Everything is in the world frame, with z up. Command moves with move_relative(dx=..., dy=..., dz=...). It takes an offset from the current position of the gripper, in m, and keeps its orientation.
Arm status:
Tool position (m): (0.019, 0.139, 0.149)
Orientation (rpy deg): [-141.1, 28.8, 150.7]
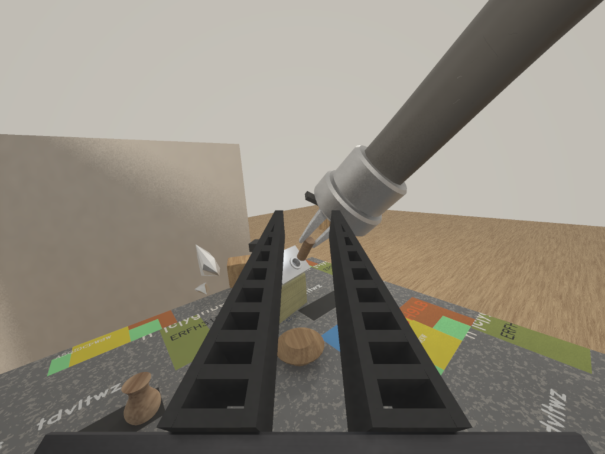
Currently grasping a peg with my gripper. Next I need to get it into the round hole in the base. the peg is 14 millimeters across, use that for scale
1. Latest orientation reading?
[-141.1, 28.8, 150.7]

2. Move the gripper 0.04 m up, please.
move_relative(dx=0.000, dy=0.000, dz=0.040)
